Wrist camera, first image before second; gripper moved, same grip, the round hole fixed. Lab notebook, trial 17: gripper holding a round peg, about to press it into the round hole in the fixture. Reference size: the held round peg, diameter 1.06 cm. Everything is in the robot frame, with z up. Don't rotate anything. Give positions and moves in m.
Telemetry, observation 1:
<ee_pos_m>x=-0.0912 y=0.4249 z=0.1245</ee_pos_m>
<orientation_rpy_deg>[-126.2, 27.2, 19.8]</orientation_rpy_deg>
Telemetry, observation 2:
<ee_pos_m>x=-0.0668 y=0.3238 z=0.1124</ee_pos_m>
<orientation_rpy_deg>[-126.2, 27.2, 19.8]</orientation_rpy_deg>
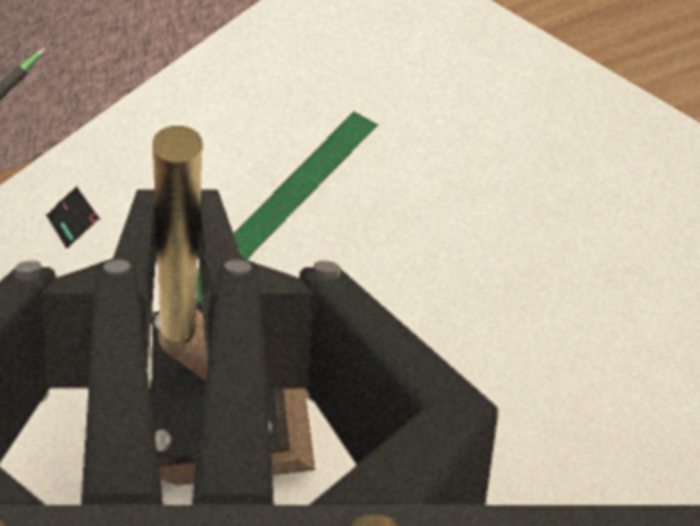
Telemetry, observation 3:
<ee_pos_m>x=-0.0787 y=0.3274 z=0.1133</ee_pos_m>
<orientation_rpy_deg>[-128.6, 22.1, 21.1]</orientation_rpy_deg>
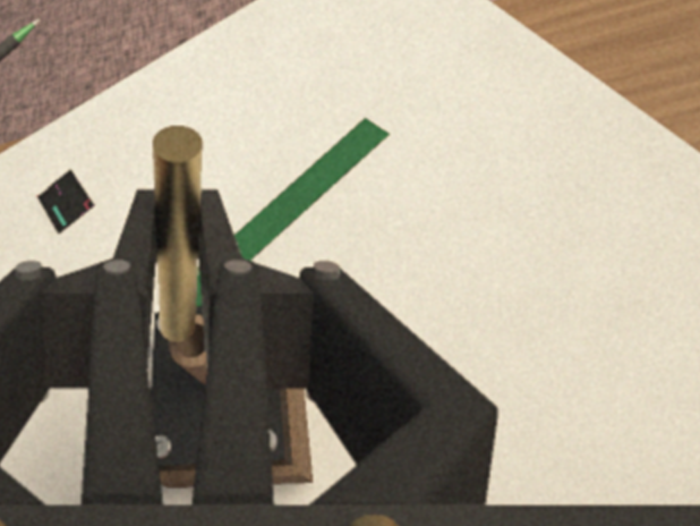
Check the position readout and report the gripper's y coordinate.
0.3274 m

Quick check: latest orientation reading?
[-128.6, 22.1, 21.1]
